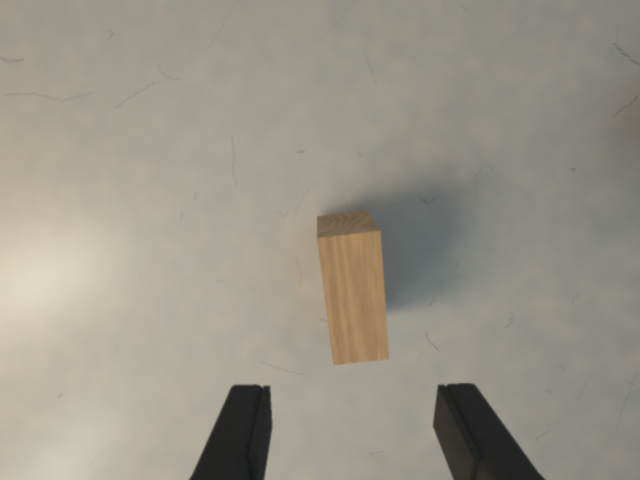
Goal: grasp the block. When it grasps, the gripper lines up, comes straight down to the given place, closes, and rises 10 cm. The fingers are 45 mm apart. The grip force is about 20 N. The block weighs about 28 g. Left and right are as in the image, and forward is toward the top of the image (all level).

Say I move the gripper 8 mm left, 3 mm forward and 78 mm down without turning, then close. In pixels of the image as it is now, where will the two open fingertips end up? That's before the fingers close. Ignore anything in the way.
(275, 279) and (366, 279)

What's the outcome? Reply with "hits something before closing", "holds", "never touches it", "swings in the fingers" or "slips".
hits something before closing

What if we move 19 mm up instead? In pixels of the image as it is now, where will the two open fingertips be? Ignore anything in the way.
(260, 469) and (461, 468)

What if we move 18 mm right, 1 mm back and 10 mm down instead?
(335, 384) and (483, 383)

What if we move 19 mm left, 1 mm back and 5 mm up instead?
(195, 424) and (368, 423)

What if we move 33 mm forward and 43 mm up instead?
(214, 460) and (574, 458)

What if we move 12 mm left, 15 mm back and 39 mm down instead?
(255, 359) and (368, 358)

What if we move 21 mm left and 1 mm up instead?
(195, 409) and (360, 409)

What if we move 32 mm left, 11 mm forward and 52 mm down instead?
(208, 287) and (318, 286)
